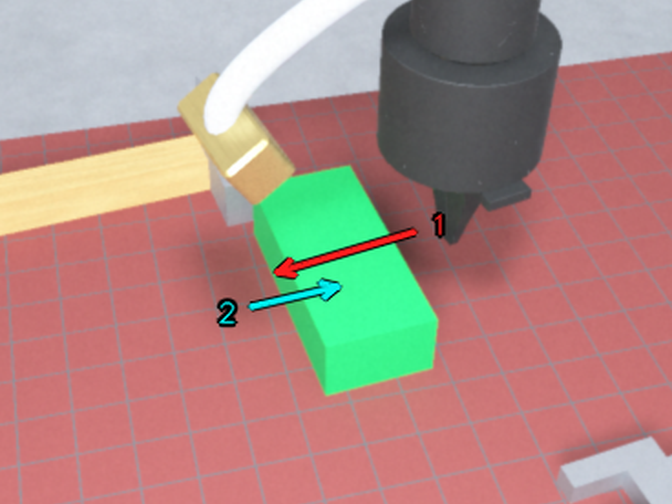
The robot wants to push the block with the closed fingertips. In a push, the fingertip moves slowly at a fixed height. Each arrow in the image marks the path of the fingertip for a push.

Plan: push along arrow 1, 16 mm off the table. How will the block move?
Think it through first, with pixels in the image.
The push goes from (413, 232) to (278, 272).
In the image, it goes mostly left.
The center of mass is at (338, 273).
The push's line passes above the center of mass.
Pushing left, above the center of mass, turns it counterclockwise.
Answer: It slides, and turns counterclockwise by about 35° (seen from above).
